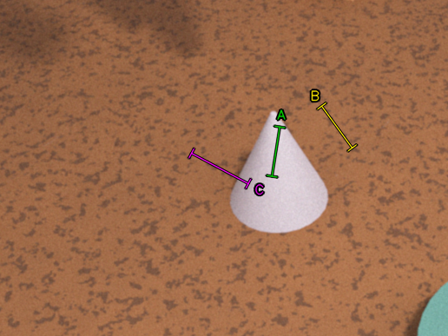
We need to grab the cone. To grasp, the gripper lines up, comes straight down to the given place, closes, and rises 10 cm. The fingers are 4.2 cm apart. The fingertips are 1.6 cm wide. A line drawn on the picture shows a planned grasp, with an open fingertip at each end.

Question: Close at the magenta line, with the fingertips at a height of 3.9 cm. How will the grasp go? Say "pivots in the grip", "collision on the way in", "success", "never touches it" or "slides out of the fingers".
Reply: never touches it
